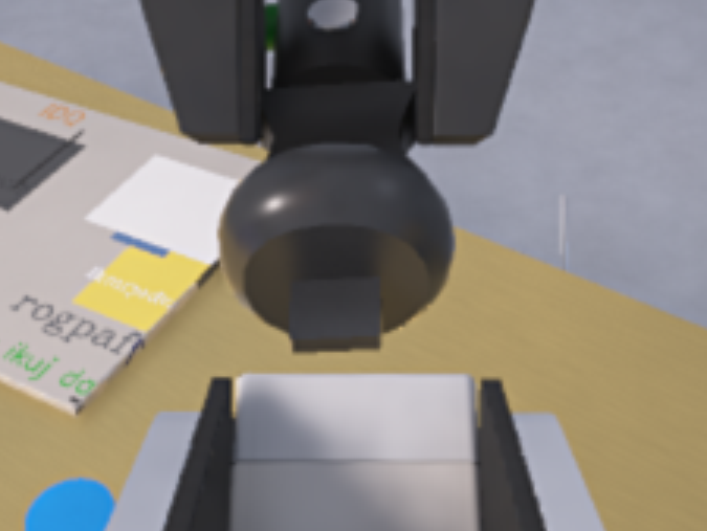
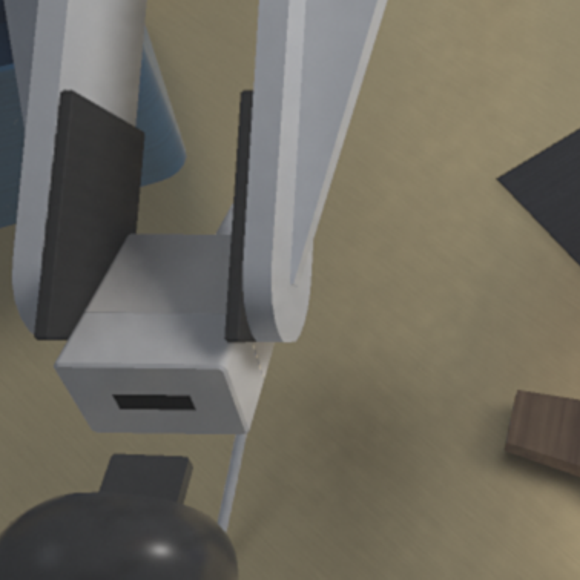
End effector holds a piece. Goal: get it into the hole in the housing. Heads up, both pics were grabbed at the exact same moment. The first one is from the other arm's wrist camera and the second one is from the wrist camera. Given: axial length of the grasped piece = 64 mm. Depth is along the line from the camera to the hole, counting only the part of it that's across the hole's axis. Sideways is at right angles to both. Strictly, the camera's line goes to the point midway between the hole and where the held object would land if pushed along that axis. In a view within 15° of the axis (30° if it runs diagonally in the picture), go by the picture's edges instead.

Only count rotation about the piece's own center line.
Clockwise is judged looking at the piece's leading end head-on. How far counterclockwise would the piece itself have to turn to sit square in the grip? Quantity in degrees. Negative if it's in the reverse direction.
-5
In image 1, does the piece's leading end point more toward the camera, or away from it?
Toward
